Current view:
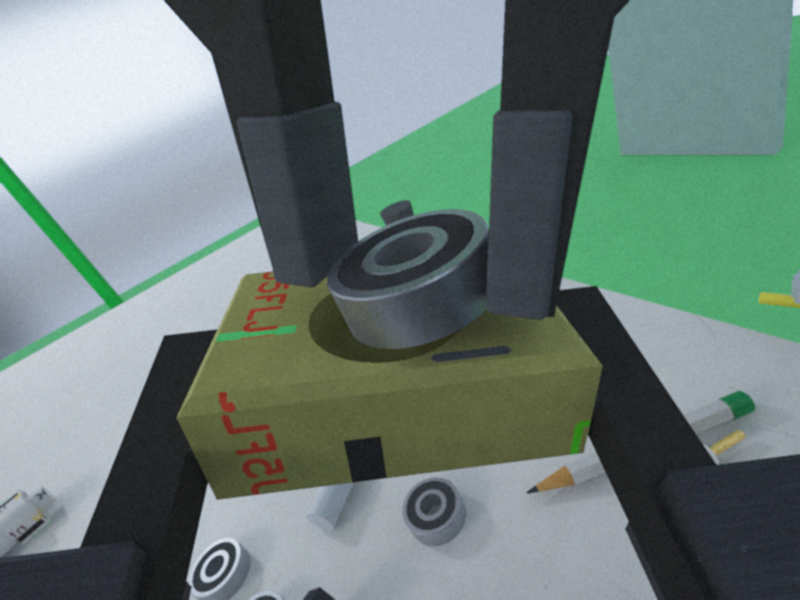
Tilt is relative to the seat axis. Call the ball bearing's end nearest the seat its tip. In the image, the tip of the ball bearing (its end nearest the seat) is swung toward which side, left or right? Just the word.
right

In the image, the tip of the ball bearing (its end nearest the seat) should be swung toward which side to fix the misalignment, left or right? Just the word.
left

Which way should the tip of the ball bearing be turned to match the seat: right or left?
Left

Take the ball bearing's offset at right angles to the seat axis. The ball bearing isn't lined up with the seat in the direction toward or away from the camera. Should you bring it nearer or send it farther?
Farther

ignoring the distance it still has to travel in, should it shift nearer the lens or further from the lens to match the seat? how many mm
further from the lens, 1.6 mm

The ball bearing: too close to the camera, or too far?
Too close

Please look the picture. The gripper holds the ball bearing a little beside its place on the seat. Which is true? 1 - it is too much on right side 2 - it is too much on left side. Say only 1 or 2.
1

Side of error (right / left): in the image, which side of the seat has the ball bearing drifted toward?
Right

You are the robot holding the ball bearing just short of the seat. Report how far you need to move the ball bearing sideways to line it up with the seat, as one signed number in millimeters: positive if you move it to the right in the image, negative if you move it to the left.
-7.0 mm
